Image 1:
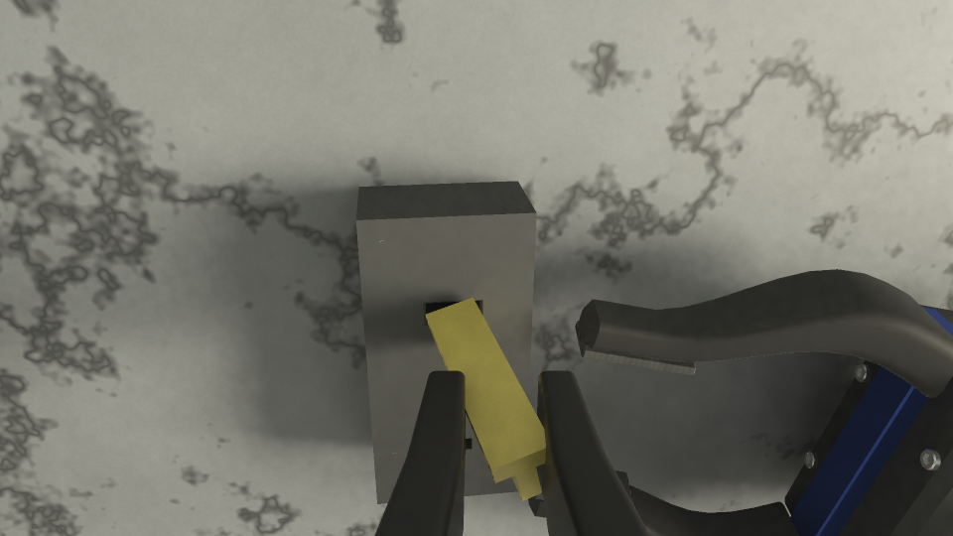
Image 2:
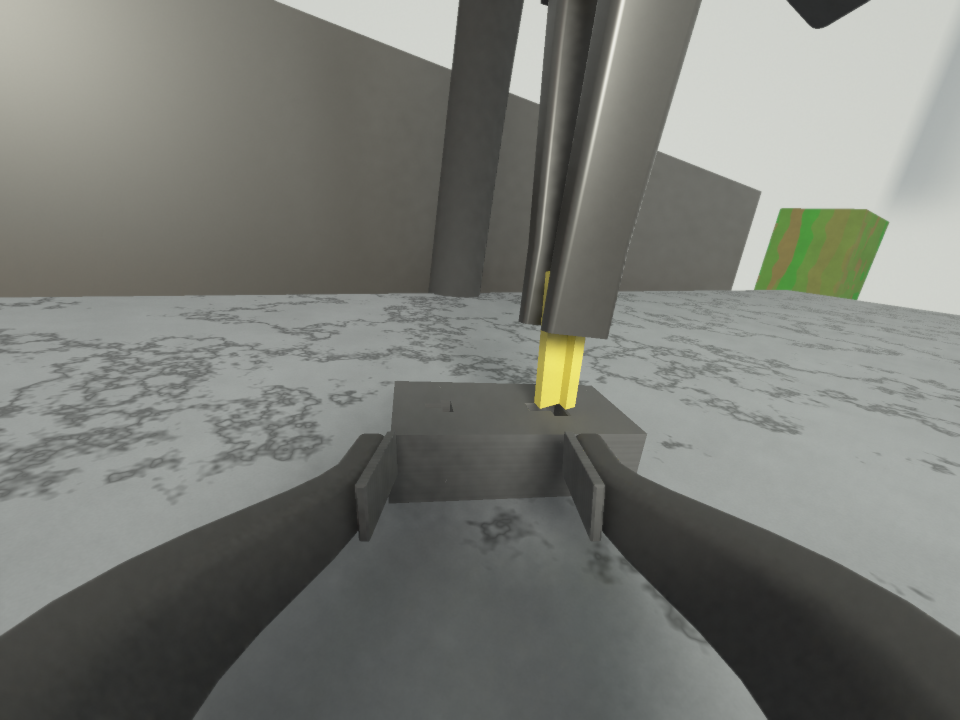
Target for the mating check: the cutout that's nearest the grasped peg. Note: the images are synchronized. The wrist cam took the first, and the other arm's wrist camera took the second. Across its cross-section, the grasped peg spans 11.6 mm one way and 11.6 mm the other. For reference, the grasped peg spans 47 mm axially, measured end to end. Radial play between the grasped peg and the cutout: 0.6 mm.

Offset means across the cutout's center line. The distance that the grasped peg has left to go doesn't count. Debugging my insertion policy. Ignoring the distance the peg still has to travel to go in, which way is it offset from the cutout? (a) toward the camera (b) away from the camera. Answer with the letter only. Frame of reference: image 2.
b

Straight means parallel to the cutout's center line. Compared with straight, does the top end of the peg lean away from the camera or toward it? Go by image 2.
toward

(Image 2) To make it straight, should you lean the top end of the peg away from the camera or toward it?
away

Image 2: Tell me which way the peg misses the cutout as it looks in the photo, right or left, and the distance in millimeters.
Right, 1.6 millimeters

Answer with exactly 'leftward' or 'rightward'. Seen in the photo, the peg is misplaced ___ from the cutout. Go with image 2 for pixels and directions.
rightward

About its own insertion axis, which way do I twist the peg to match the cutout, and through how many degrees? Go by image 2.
Clockwise, through 13.7 degrees.

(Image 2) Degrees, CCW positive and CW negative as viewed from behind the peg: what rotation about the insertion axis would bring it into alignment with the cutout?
-13.7°

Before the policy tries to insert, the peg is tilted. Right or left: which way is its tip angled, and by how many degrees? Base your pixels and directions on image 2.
Right, 2.6 degrees

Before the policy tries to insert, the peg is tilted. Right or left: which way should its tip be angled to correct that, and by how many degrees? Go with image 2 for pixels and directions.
Left, 2.6 degrees
